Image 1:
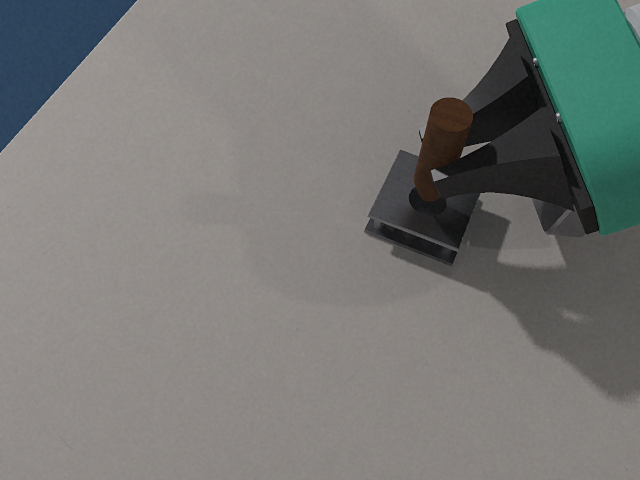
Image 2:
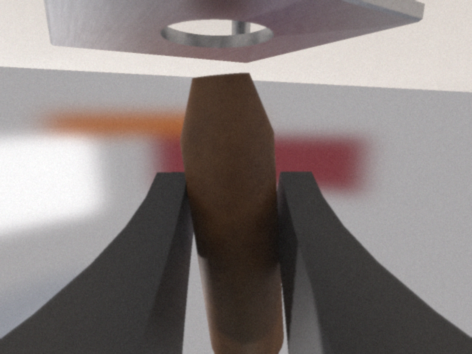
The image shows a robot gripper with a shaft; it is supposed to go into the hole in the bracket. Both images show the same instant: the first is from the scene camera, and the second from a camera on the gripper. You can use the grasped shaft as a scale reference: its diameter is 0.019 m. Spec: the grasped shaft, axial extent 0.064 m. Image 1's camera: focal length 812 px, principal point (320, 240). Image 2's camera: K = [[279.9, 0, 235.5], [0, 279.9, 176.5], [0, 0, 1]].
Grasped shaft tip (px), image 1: (429, 192)
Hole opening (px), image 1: (428, 199)
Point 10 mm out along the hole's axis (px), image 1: (432, 187)
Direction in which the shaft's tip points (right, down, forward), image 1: [-0.04, 0.49, 0.87]
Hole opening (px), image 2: (217, 36)
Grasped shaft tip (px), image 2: (220, 75)
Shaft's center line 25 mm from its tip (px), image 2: (233, 196)
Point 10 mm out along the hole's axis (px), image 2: (218, 93)
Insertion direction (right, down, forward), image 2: [0.00, -0.97, -0.24]
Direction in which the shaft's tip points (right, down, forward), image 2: [-0.09, -0.95, -0.31]
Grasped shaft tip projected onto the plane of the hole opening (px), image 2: (220, 37)
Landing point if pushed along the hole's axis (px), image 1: (426, 200)
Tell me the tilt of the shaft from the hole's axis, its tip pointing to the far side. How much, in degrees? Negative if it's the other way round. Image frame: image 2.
-3.6
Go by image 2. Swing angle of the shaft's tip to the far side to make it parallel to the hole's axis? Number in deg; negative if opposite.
3.6
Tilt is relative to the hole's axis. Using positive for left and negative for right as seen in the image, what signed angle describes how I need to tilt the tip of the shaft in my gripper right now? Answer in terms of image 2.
-5.1°
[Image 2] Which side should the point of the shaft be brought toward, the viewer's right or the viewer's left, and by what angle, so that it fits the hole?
The viewer's right, 5.1°
